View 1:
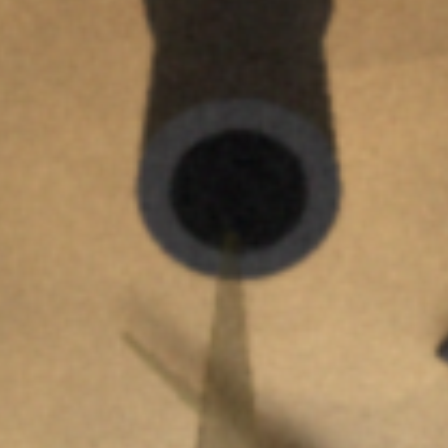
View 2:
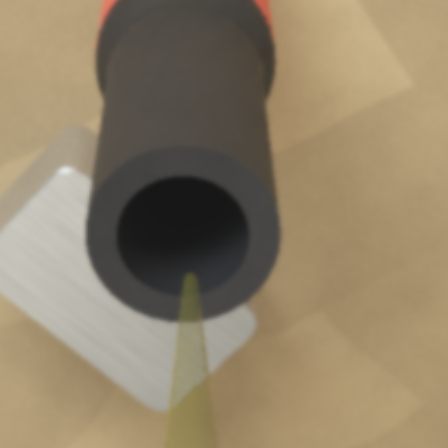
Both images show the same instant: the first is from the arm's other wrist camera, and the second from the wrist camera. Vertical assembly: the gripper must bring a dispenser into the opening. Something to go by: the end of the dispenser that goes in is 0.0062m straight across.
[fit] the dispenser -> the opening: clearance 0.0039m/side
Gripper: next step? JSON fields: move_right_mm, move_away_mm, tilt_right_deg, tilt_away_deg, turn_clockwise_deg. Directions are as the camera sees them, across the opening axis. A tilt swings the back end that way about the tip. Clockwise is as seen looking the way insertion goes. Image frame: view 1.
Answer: {"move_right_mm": 0.8, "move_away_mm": 0.3, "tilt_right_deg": 0, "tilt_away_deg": 0, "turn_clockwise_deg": 0}
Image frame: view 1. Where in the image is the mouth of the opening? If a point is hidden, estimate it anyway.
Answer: (238, 192)
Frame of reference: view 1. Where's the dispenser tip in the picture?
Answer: (230, 236)
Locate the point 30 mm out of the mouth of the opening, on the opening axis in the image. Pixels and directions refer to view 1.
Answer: (239, 357)
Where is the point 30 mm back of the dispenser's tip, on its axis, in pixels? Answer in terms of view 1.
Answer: (228, 422)
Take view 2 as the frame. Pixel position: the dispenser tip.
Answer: (190, 279)
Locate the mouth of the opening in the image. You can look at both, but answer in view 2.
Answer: (182, 237)
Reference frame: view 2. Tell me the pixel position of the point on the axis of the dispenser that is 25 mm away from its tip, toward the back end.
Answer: (191, 414)
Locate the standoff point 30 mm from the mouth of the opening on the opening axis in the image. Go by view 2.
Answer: (180, 386)
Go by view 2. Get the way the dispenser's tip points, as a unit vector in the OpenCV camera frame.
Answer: [0.00, -0.48, 0.88]
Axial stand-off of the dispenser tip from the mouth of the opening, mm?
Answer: 9.6 mm
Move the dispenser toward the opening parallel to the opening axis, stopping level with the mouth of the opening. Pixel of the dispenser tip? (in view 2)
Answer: (190, 236)
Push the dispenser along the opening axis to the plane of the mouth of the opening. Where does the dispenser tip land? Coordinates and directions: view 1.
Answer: (231, 190)
